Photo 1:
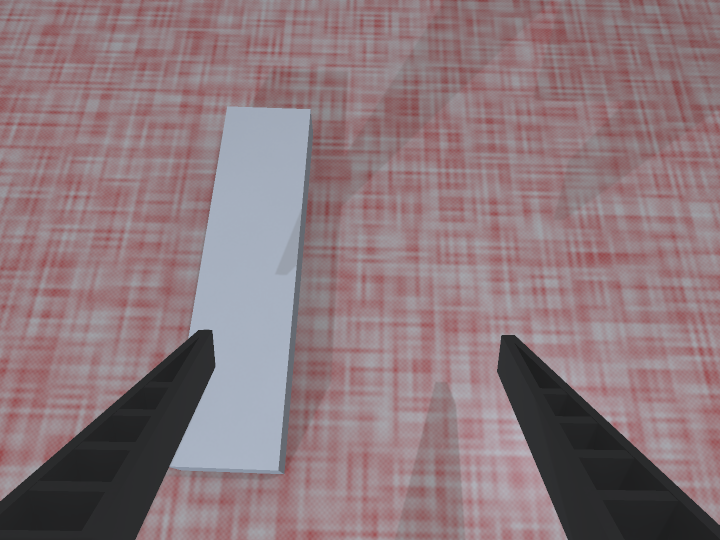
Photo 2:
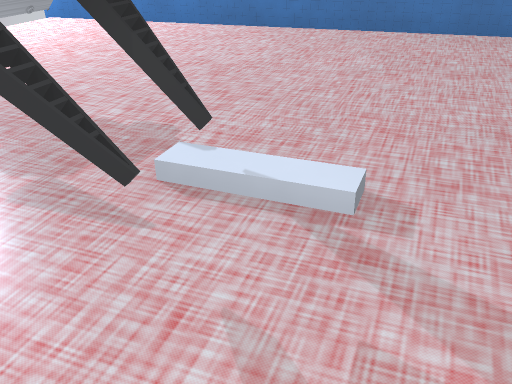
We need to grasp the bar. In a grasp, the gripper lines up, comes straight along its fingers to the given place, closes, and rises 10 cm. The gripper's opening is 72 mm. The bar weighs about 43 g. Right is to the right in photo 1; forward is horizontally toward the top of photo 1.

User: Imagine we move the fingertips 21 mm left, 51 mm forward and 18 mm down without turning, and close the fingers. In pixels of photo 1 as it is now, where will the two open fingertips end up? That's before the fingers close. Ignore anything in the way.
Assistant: (179, 208) and (404, 212)

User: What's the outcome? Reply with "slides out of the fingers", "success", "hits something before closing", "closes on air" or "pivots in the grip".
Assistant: success

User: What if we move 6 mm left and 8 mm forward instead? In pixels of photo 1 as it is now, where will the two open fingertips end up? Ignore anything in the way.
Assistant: (193, 318) and (472, 323)

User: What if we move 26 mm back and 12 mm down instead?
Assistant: (213, 460) and (498, 464)

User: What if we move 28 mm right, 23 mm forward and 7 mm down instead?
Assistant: (327, 274) and (583, 278)
